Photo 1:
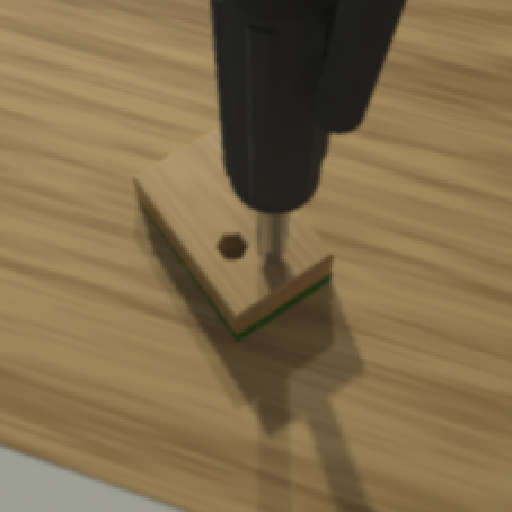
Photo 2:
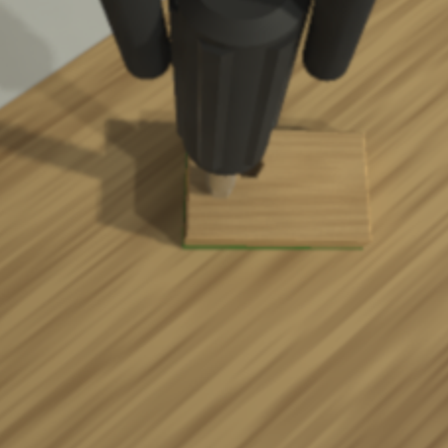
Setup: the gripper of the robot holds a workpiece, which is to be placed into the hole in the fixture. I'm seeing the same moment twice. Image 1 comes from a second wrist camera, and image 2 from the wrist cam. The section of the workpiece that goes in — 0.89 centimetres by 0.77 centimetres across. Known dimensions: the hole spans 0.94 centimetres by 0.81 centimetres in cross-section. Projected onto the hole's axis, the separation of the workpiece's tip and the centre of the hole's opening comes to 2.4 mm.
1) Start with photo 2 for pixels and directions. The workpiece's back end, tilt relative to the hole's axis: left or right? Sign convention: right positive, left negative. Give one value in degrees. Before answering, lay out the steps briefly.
Leading end at [220, 186]
50 mm back along its center line: [226, 131]
If it were straight, that would be at [233, 138]
The difference has a component of 7.6 px left
At about 4.02 px/mm, that's 7.6 / 4.02 = 1.9 mm
Its back end leans asin(1.9 / 50) = 2° that way, so its leading end points right
Answer: -2
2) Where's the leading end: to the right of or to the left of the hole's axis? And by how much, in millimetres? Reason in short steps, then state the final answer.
Leading end at [220, 186], hole at [248, 164]
Gap along the axis ≈ 2.4 mm
Pushed straight in, it lands at [219, 187]
Its miss has a component of 28.5 px left
Scale that way ≈ 3.16 px/mm
Offset = 28.5 / 3.16 = 9.0 mm
Answer: Left, 9.0 mm
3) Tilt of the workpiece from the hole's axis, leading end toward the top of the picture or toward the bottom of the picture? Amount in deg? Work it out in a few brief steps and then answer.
Leading end at [220, 186]
50 mm back along its center line: [226, 131]
If it were straight, that would be at [233, 138]
The difference has a component of 6.3 px toward the top of the picture
At about 3.88 px/mm, that's 6.3 / 3.88 = 1.6 mm
Its back end leans asin(1.6 / 50) = 2° that way, so its leading end points toward the bottom of the picture
Answer: Down, 2 deg
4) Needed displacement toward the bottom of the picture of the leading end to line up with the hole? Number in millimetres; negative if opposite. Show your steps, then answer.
Leading end at [220, 186], hole at [248, 164]
Gap along the axis ≈ 2.4 mm
Pushed straight in, it lands at [219, 187]
Its miss has a component of 24.5 px toward the bottom of the picture
Scale that way ≈ 3.13 px/mm
Offset = 24.5 / 3.13 = 7.8 mm
Answer: -7.8
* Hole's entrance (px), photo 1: [232, 247]
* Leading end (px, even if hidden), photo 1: [271, 252]
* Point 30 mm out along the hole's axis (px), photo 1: [229, 198]
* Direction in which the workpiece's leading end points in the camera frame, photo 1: [0.08, 0.46, 0.89]
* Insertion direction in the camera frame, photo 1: [0.07, 0.50, 0.86]
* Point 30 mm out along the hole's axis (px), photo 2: [259, 136]
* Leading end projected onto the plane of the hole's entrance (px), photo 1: [271, 256]
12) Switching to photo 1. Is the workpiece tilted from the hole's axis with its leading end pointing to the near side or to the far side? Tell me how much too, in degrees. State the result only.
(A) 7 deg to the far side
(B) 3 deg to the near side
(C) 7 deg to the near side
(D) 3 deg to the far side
D
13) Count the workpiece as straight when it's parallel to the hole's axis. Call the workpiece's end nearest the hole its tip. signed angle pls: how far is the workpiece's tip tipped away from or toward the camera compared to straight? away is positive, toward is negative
+3°
